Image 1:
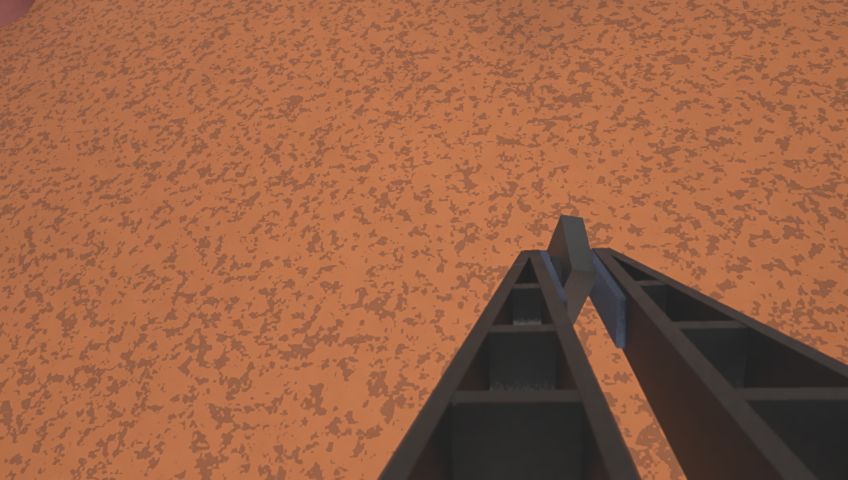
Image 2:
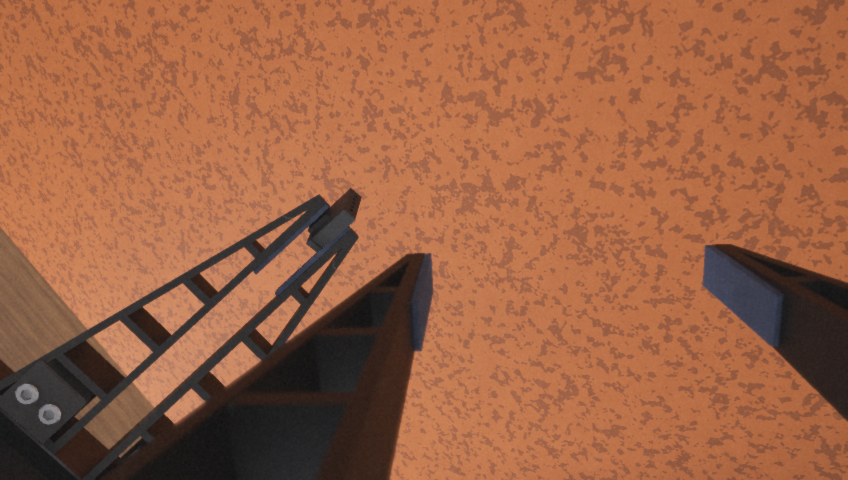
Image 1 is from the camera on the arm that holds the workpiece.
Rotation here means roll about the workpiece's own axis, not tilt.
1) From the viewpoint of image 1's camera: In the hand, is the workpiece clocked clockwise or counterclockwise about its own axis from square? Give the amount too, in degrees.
14 degrees clockwise
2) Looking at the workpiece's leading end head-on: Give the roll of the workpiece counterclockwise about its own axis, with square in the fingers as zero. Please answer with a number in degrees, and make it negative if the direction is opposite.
14
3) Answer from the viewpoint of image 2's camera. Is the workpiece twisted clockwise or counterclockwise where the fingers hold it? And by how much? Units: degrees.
14 degrees counterclockwise
